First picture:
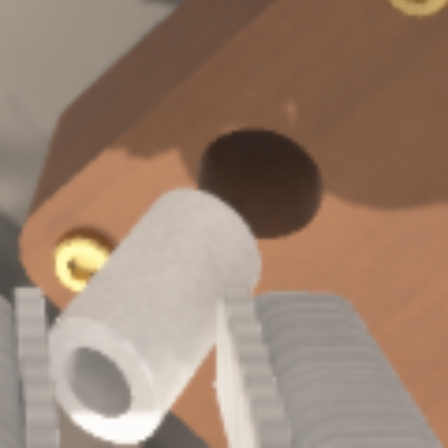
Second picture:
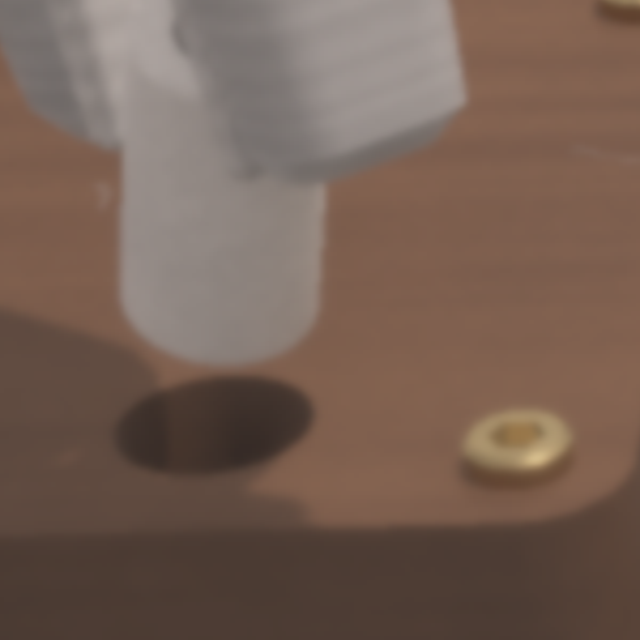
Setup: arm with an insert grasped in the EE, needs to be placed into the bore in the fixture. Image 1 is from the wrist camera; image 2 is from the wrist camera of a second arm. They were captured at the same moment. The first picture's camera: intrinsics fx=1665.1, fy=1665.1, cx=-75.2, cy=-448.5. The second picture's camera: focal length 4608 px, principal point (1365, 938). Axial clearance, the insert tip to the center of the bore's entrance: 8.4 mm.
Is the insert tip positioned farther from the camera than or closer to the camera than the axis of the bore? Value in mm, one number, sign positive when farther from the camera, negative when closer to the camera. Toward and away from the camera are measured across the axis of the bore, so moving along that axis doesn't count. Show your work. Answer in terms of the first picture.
The first picture: tip at (203, 245), bore at (259, 184)
The second picture: tip at (220, 296), bore at (214, 424)
Let g be the gap along the axis, d the offset away from the first picture's camera, and s the offset to the right in the first picture
s ≈ -3.5 mm
In the first picture it looks 4.9 mm out along the axis: 0.57 g + 0.82 d + 0.02 s = 4.9
In the second picture it looks 5.8 mm out along the axis: 0.88 g + 0.17 d + 0.45 s = 5.8
Solving: g = 8.3 mm, d = 0.3 mm
Final answer: 0.3

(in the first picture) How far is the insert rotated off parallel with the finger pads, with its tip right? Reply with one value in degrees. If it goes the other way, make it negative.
35

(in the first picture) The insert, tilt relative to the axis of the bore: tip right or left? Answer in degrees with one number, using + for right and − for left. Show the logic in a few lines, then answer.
Tip at (203, 245)
10 mm back along its center line: (141, 325)
If it were straight, that would be at (190, 337)
The difference has a component of 50.3 px left
At about 14.9 px/mm, that's 50.3 / 14.9 = 3.4 mm
Its tail end leans asin(3.4 / 10) = 20° that way, so its tip points right
Final answer: 20

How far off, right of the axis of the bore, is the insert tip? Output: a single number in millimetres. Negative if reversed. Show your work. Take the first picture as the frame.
Tip at (203, 245), bore at (259, 184)
Gap along the axis ≈ 8.4 mm
Pushed straight in, it lands at (214, 177)
Its miss has a component of 46.0 px left
Scale that way ≈ 13.13 px/mm
Offset = 46.0 / 13.13 = 3.5 mm
Final answer: -3.5

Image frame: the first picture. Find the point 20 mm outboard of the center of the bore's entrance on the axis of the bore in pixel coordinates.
(240, 362)

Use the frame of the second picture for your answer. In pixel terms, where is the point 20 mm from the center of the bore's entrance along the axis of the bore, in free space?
(139, 48)

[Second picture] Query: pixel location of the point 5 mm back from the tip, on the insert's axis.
(223, 219)

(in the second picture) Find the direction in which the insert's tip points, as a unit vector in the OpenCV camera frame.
[-0.22, 0.61, 0.76]

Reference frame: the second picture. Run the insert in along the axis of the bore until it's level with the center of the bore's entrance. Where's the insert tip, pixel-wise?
(250, 451)

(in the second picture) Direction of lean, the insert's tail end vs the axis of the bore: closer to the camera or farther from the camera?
closer
